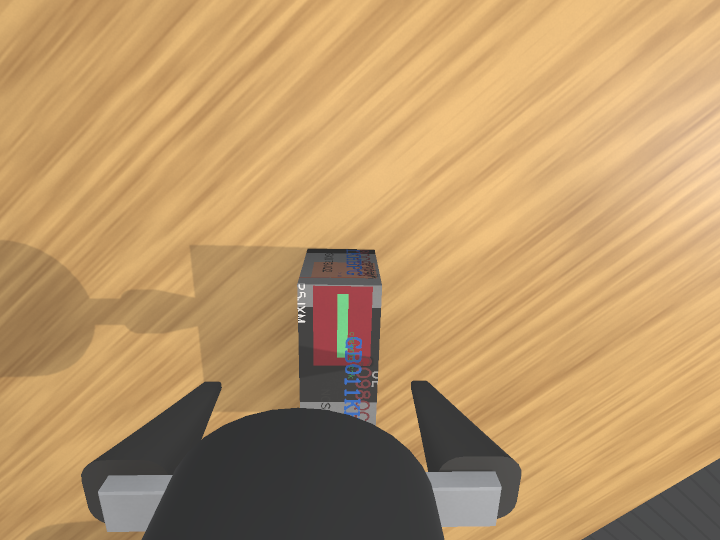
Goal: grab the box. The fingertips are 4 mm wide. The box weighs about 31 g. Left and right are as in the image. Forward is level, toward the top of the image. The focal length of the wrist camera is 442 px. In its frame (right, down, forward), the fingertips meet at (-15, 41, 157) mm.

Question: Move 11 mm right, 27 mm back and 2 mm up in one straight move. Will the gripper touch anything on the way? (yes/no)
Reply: no

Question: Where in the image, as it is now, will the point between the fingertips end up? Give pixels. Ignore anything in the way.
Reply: (347, 449)

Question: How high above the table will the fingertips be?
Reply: 63 mm
